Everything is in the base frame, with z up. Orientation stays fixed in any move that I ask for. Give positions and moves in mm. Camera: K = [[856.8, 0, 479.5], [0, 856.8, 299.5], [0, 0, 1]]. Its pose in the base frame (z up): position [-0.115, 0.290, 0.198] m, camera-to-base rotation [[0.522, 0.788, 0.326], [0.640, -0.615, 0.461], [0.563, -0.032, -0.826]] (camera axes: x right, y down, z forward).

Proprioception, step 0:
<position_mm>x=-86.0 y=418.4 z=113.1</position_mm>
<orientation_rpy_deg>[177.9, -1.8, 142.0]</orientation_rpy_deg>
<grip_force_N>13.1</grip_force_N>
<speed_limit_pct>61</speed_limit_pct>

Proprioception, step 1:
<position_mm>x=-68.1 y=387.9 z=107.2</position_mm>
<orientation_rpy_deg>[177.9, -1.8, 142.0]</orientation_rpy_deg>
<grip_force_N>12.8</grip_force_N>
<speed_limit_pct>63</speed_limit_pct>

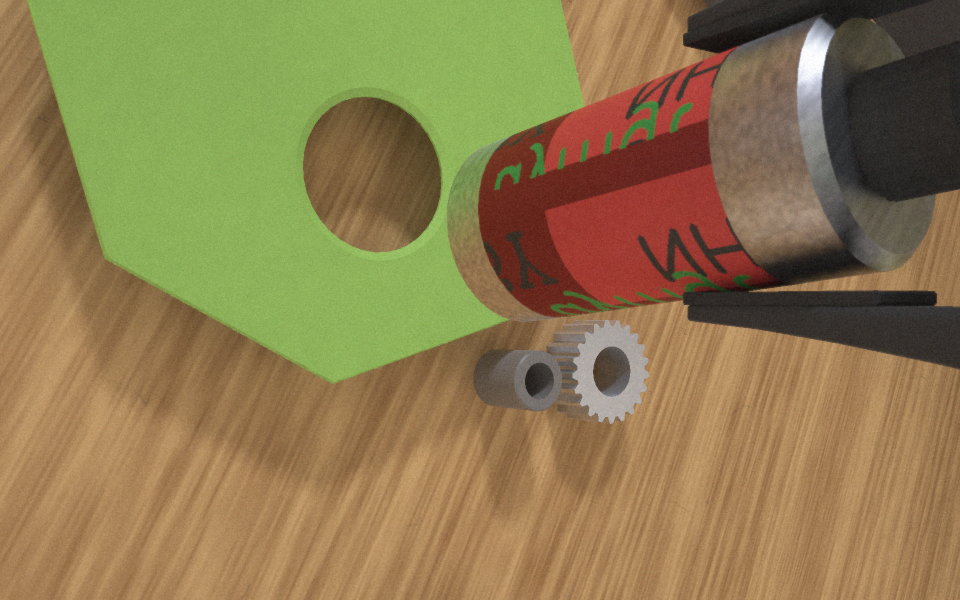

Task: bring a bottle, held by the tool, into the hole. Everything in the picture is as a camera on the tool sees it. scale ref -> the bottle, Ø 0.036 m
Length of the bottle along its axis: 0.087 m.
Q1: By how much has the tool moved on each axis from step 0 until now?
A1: x=17.9 y=-30.5 z=-5.9
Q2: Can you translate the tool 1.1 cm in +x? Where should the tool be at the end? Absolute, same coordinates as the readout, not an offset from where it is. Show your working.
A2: Now at x=-68.1 y=387.9 z=107.2
Move by x=11.0 y=0.0 z=0.0
x: -68.1 + 11.0 = -57.1
y: 387.9 + 0.0 = 387.9
z: 107.2 + 0.0 = 107.2
Final answer: x=-57.1 y=387.9 z=107.2
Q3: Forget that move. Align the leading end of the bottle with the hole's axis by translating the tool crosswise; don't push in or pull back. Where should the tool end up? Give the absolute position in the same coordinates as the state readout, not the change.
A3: x=-86.6 y=393.6 z=107.2
